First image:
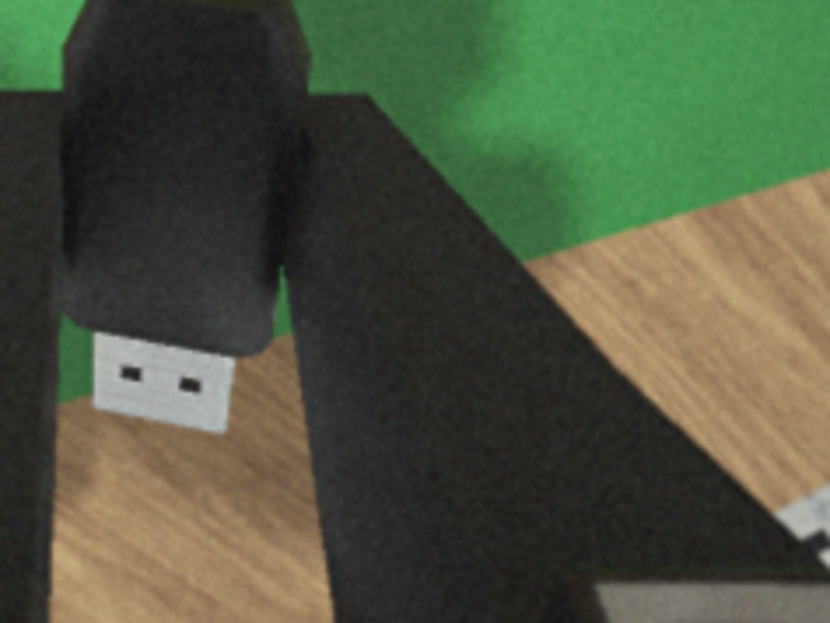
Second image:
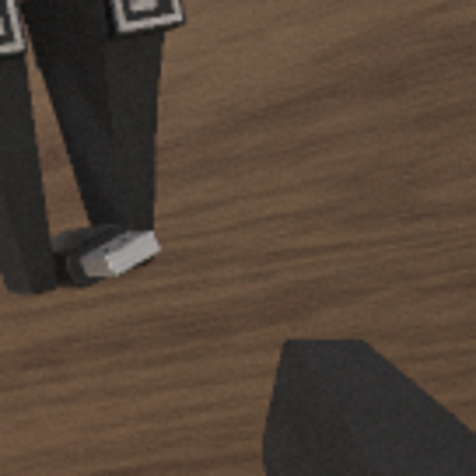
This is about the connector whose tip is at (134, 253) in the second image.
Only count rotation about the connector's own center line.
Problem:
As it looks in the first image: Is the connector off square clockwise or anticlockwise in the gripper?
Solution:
clockwise

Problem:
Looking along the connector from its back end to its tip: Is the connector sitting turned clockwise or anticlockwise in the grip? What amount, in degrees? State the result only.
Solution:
13.2° clockwise

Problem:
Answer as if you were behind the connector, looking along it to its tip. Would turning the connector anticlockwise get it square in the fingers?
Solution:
yes

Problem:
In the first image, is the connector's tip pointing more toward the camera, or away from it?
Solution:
away
